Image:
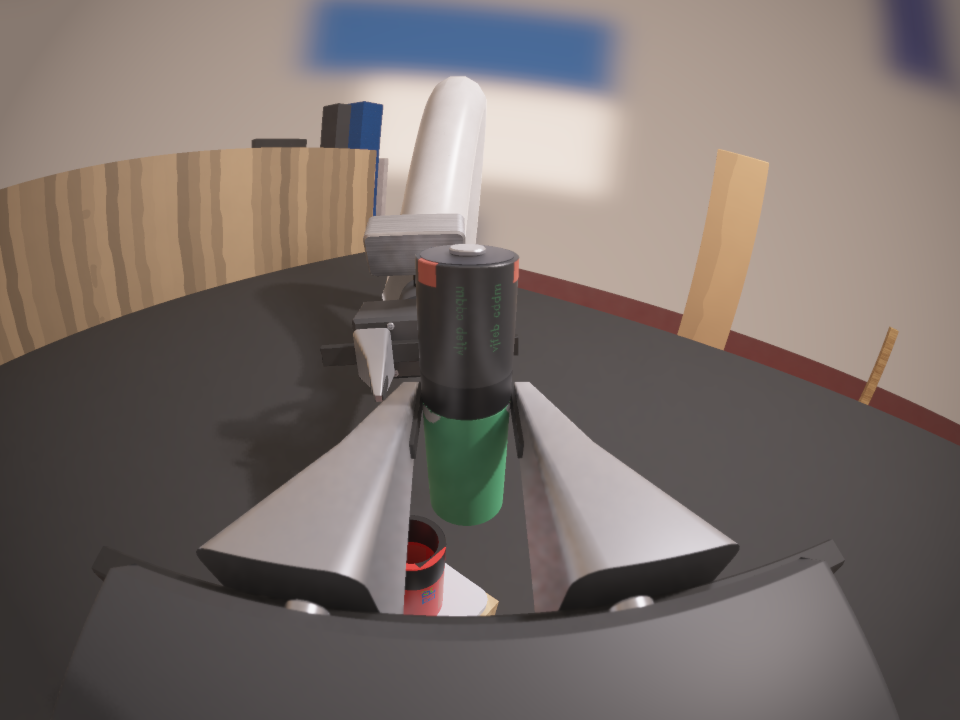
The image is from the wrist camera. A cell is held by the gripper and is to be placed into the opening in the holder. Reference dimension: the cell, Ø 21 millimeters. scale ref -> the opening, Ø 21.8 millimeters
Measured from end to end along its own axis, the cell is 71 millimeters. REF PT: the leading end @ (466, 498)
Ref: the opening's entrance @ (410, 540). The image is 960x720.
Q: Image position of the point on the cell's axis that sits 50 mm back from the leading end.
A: (466, 343)
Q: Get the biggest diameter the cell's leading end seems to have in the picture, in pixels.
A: 72 px
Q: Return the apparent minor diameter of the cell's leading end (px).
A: 52 px
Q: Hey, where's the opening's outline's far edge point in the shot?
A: (412, 519)
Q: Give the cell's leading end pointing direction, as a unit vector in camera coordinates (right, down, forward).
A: [-0.03, 0.89, 0.45]
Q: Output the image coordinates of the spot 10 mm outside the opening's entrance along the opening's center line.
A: (409, 525)
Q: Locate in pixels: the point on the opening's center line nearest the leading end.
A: (408, 465)
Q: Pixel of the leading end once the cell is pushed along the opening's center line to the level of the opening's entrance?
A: (458, 571)
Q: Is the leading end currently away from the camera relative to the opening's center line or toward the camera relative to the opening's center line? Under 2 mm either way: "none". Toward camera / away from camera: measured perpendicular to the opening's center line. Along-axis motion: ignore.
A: toward
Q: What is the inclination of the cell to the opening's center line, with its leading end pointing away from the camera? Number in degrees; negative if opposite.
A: 0.8
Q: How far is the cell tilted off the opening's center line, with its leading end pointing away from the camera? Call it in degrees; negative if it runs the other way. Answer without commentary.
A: 0.8
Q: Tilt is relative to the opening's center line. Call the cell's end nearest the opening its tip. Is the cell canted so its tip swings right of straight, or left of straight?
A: Right
